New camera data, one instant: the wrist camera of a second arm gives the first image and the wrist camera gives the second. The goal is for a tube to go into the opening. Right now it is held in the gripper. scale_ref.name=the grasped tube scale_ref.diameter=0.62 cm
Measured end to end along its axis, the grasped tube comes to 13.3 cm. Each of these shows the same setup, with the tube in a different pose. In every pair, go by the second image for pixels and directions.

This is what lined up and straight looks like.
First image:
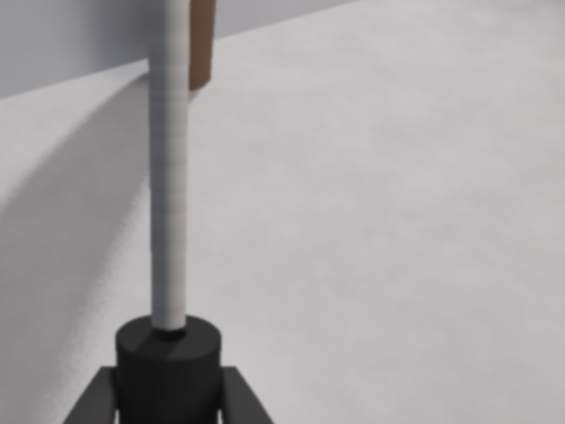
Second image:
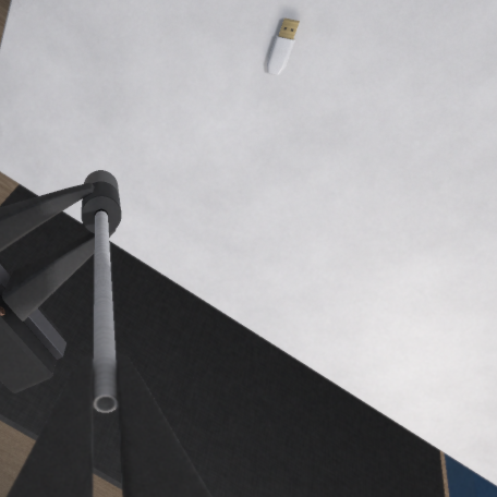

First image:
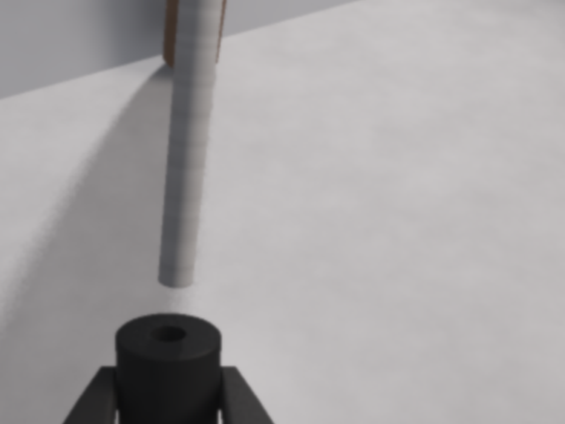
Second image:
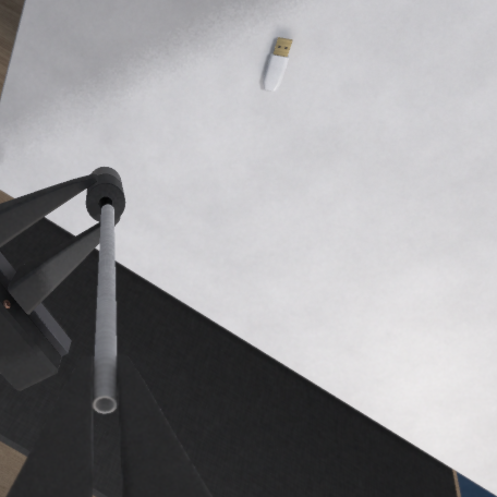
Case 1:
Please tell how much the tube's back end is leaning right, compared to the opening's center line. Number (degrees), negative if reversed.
-1

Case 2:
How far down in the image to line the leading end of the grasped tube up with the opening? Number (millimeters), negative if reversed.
-1

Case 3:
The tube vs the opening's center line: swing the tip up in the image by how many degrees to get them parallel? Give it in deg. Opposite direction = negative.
-6

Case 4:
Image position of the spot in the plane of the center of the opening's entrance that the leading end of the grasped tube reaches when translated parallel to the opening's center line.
(107, 205)

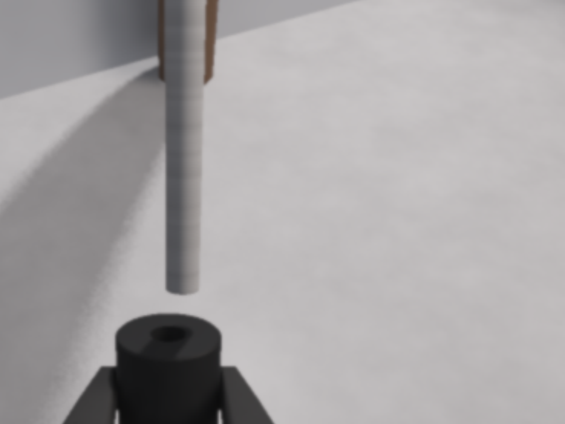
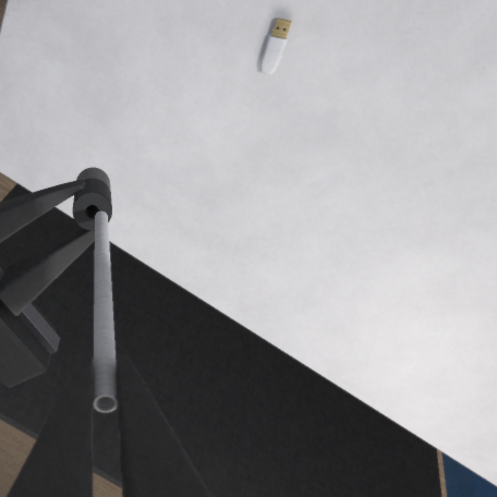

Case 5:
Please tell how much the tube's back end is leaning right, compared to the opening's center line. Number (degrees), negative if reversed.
0

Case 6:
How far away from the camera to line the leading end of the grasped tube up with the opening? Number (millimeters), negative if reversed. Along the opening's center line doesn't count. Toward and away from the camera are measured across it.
0

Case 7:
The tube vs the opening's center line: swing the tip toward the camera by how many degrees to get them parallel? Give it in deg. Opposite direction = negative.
0

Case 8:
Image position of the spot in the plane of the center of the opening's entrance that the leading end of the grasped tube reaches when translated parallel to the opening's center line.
(101, 212)
